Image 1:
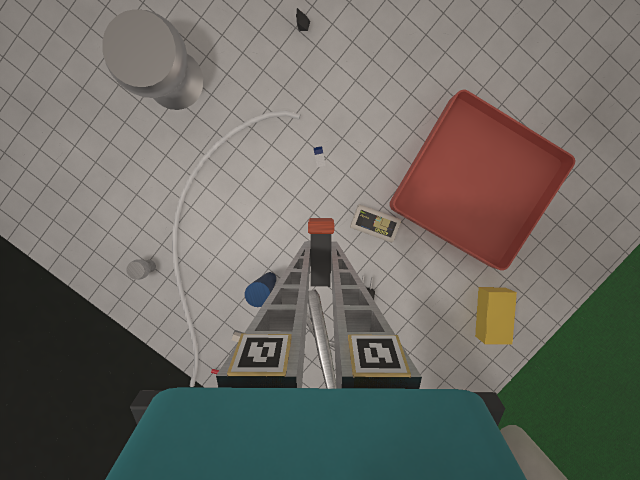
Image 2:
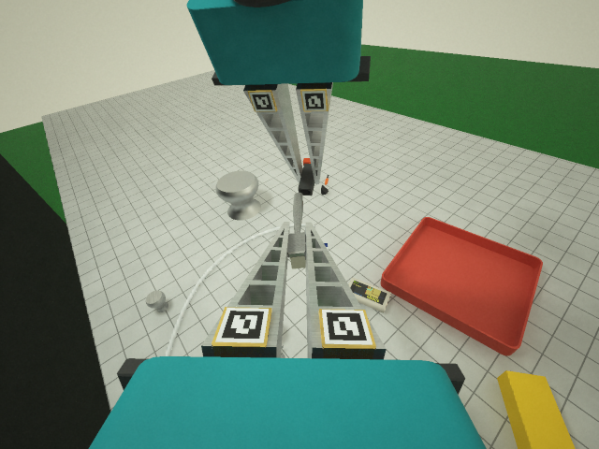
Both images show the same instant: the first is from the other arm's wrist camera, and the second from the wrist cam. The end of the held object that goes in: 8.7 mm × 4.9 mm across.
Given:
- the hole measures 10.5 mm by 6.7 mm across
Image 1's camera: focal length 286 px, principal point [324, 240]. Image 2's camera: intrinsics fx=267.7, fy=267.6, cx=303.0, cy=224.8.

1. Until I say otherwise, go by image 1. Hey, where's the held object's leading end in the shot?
[311, 290]
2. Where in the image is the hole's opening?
[320, 283]
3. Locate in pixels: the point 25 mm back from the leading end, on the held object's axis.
[319, 328]
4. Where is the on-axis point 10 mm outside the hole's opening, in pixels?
[320, 296]
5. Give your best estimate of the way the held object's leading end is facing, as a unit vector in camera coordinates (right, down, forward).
[-0.21, -0.96, 0.20]
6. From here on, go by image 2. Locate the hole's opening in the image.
[305, 192]
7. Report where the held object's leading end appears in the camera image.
[298, 194]
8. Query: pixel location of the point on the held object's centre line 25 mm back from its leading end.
[298, 203]
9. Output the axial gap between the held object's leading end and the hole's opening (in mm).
4.2
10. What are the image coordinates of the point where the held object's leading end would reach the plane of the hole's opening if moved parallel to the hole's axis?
[299, 190]
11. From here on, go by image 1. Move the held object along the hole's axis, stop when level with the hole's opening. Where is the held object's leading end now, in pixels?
[311, 284]
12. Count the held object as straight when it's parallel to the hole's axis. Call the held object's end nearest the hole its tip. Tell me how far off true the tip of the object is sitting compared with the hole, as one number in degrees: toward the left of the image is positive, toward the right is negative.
12°
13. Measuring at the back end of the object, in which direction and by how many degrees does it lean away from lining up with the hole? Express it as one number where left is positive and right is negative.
-12°
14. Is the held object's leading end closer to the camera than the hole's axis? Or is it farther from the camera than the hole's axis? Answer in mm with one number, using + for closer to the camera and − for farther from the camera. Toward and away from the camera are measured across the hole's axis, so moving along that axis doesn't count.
1.5
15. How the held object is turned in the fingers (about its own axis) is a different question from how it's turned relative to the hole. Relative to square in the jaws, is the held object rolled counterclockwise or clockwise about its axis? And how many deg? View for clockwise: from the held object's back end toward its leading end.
Unclear from this view: probably between 21° clockwise and 16° counterclockwise. A closer look or another angle would help.
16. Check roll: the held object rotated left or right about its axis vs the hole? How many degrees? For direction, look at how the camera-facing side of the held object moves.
Can't tell exactly from this view: somewhere between 32° left and 5° right. A closer look or another angle would help.
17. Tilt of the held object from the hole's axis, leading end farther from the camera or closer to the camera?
farther
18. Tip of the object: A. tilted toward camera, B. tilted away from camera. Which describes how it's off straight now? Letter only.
B
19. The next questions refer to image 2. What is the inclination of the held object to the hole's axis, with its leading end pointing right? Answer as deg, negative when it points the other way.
-4
